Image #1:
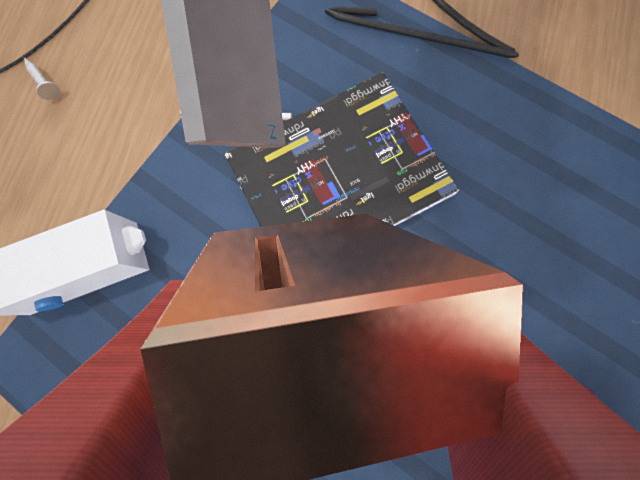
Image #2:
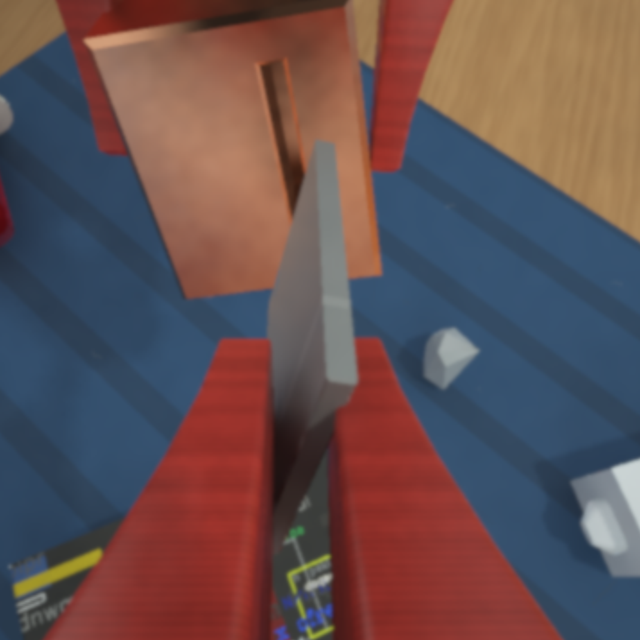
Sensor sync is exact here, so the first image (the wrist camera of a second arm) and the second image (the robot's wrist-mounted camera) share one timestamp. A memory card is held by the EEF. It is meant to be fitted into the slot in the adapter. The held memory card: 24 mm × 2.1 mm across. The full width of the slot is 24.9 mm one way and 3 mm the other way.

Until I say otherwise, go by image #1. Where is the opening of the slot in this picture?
x=269, y=254
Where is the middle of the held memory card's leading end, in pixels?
x=248, y=145
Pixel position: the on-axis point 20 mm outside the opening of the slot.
x=248, y=89
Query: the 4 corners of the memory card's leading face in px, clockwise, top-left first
x=186, y=144, x=206, y=142, x=285, y=146, x=273, y=147
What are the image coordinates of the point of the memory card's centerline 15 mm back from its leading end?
x=230, y=12
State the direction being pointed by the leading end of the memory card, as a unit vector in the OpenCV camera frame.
[0.09, 0.97, 0.22]
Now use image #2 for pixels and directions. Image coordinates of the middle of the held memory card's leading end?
x=298, y=230
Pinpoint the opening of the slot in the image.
x=289, y=155
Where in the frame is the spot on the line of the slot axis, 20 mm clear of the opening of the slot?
x=287, y=250
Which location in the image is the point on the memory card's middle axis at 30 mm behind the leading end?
x=299, y=458
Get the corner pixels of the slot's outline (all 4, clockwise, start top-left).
x=259, y=66, x=283, y=62, x=314, y=229, x=294, y=232
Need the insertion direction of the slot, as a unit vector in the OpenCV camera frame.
[0.00, -0.64, 0.77]
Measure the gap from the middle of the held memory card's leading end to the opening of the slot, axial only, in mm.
14 mm
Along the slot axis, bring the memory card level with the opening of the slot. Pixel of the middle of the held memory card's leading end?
x=298, y=168
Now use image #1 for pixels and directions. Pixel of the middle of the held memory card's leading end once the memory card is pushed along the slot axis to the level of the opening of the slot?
x=262, y=251
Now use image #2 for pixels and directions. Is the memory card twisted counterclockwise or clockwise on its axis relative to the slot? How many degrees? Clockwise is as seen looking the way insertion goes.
Clockwise, 23°
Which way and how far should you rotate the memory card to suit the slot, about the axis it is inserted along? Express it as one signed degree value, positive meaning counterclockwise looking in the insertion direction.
+23°
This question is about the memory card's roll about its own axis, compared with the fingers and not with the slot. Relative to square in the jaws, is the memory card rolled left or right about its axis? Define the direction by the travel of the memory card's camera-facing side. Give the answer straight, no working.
Right
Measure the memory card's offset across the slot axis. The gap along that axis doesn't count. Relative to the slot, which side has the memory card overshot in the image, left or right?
Right
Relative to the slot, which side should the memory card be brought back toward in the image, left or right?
Left
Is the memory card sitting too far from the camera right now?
Yes
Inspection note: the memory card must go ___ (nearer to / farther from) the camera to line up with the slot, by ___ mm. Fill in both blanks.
Nearer to, 2 mm
